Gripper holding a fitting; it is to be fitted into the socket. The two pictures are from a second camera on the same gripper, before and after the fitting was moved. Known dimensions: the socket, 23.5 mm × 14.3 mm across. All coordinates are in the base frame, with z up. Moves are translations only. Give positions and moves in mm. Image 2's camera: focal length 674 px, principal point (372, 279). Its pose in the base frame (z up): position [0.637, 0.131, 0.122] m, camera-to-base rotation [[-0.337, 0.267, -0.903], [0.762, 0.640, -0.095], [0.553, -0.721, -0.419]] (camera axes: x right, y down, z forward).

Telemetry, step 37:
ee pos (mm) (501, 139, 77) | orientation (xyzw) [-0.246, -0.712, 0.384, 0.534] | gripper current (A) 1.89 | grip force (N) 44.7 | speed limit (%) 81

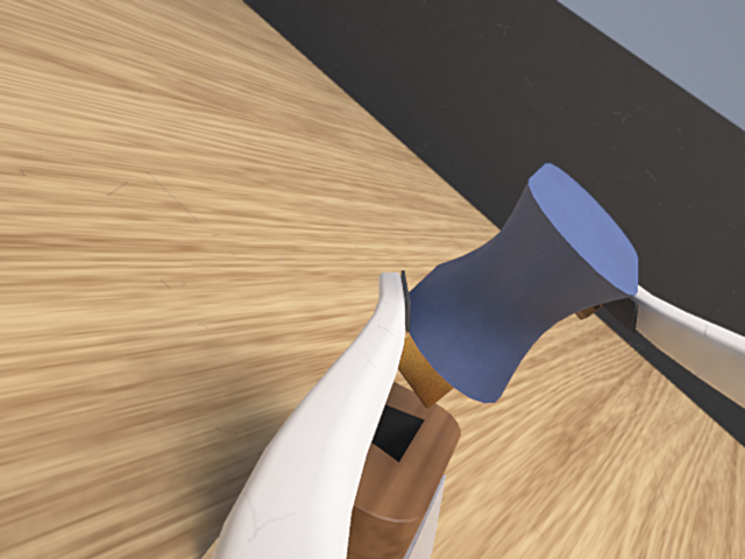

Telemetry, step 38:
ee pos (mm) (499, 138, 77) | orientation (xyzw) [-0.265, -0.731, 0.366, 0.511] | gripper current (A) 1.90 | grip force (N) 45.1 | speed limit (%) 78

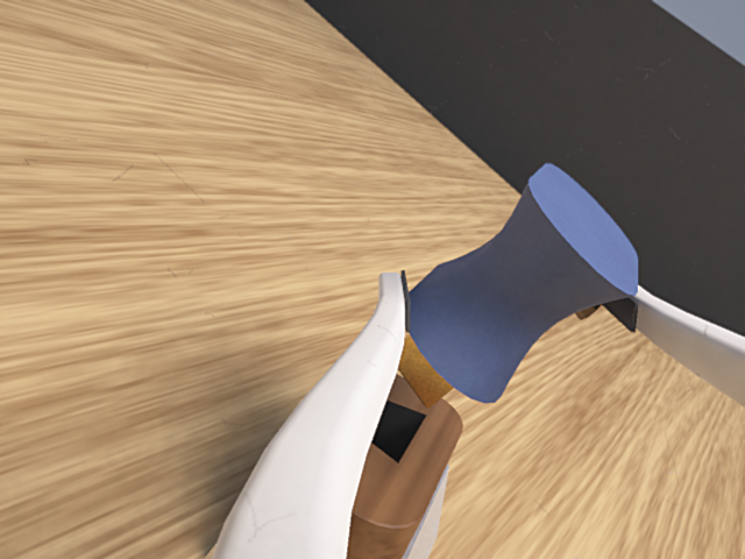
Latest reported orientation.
[-0.265, -0.731, 0.366, 0.511]

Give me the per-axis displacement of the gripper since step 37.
(-2, -1, 0)

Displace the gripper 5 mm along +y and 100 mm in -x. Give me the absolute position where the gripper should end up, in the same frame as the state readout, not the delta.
(399, 143, 77)
